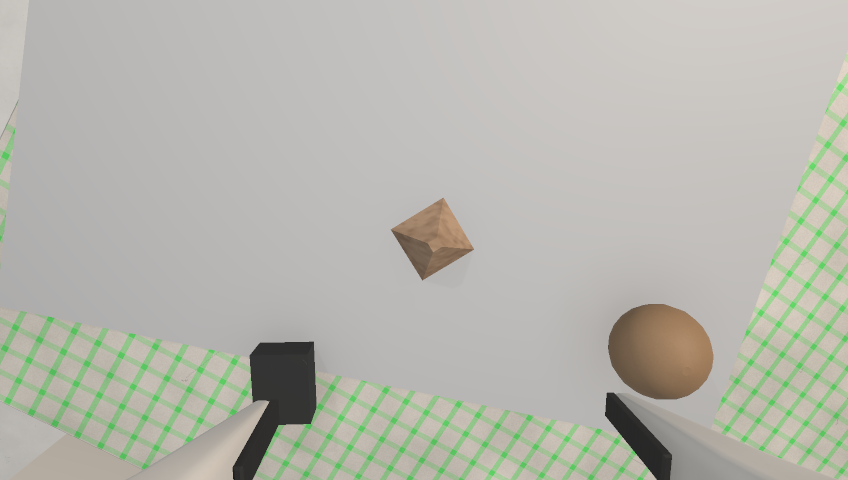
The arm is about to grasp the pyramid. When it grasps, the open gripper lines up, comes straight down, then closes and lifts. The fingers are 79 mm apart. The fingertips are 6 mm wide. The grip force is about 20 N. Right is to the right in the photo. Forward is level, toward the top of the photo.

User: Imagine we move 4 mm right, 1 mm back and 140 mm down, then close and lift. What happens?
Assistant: The fingers miss it, and close on air.

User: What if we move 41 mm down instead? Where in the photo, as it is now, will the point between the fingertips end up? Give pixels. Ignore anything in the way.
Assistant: (433, 342)

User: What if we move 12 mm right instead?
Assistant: (494, 405)

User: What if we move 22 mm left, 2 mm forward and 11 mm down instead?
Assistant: (359, 380)
